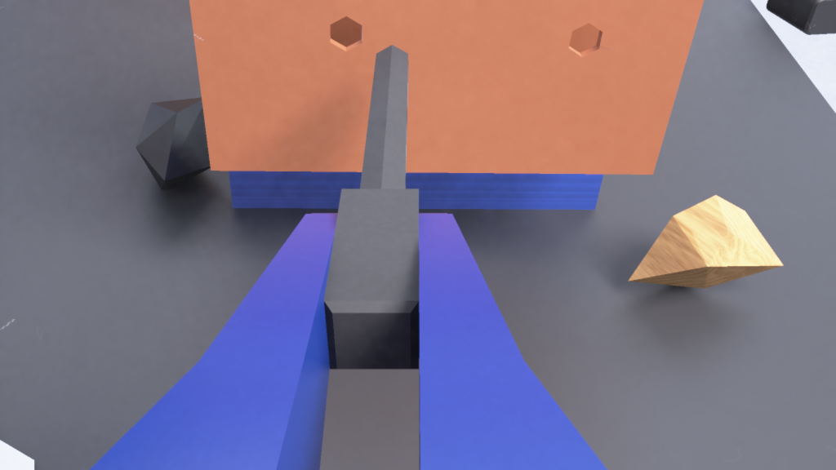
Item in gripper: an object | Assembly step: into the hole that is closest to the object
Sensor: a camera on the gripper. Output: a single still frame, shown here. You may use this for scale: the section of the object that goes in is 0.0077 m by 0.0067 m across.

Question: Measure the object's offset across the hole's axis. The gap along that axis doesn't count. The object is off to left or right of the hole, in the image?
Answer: Right
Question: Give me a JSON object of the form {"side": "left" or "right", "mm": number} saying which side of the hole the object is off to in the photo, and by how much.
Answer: {"side": "right", "mm": 9.6}
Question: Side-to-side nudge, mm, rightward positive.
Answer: -9.6 mm
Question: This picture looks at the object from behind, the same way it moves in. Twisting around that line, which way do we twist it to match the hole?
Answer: Clockwise.
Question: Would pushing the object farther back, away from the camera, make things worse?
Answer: Yes
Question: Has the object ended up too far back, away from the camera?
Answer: Yes
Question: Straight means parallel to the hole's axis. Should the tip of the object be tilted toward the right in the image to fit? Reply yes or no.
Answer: no
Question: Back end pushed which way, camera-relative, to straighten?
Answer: Away from the camera.
